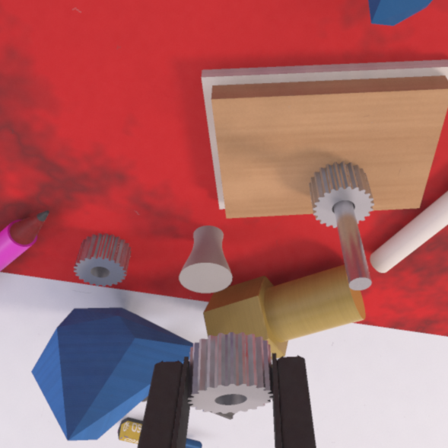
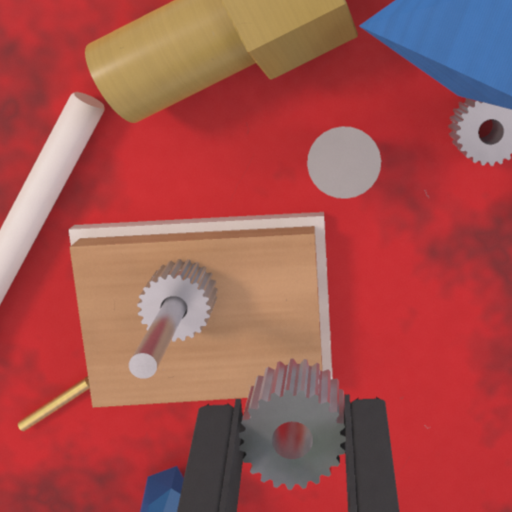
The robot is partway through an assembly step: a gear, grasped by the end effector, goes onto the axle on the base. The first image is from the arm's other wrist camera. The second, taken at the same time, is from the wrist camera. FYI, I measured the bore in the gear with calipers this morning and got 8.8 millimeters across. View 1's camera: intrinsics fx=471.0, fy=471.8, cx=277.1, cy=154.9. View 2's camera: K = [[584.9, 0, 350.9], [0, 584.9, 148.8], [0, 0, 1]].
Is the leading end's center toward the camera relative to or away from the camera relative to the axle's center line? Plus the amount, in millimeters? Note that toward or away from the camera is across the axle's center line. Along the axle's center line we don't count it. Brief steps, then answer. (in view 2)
View 2: leading end at (296, 404), axle at (142, 365)
View 1: leading end at (230, 349), axle at (360, 284)
Let g be the gap along the axis, d the offset away from view 2's camera, and s the offset to the right in view 2
s ≈ 39.5 mm
In view 2 it looks -6.1 mm out along the axis: 0.57 g + 0.8 d - 0.16 s = -6.1
In view 1 it looks 11.4 mm out along the axis: 0.85 g - 0.44 d - 0.29 s = 11.4
Solving: g = 19.7 mm, d = -13.8 mm
=> Toward, 13.8 mm
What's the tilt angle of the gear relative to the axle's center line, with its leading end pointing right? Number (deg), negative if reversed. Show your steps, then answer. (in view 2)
Leading end at (296, 404)
10 mm back along its center line: (293, 430)
If it were straight, that would be at (294, 432)
The difference has a component of 1.6 px left
At about 4.5 px/mm, that's 1.6 / 4.5 = 0.4 mm
Its back end leans asin(0.4 / 10) = 2° that way, so its leading end points right
=> 2
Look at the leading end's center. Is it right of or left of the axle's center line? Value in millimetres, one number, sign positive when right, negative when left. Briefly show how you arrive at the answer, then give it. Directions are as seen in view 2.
Leading end at (296, 404), axle at (142, 365)
Gap along the axis ≈ 19.6 mm
Pushed straight on, it lands at (299, 359)
Its miss has a component of 148.0 px right
Scale that way ≈ 3.75 px/mm
Offset = 148.0 / 3.75 = 39.5 mm
=> 39.5
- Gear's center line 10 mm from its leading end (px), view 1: (230, 386)
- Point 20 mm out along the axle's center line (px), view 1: (373, 343)
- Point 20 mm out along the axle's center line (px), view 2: (116, 414)
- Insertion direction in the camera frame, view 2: [-0.05, -0.20, 0.98]
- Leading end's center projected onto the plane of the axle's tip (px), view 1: (231, 290)
